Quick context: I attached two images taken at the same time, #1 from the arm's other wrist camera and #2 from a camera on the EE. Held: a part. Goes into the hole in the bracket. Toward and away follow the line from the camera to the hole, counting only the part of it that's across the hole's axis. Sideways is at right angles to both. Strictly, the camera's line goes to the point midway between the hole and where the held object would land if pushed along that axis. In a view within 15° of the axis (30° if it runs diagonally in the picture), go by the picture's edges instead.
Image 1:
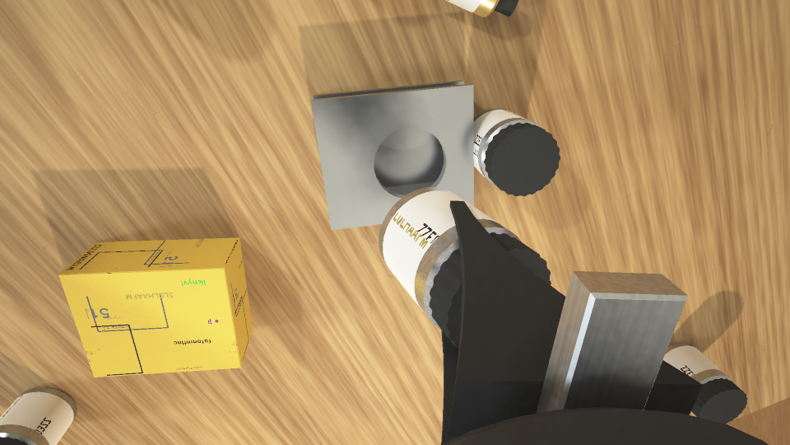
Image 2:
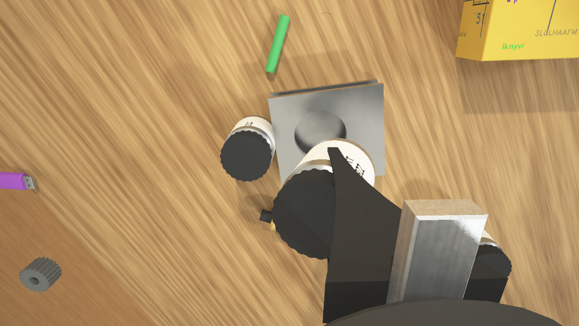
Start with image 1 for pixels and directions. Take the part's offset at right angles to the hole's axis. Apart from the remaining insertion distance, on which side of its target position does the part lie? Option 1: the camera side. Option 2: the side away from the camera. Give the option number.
2
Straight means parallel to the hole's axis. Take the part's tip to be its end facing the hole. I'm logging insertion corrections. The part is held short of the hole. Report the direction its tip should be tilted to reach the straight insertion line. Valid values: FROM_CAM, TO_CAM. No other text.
FROM_CAM
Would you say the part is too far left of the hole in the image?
Yes
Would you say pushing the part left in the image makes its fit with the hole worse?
Yes
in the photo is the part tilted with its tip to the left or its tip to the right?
left
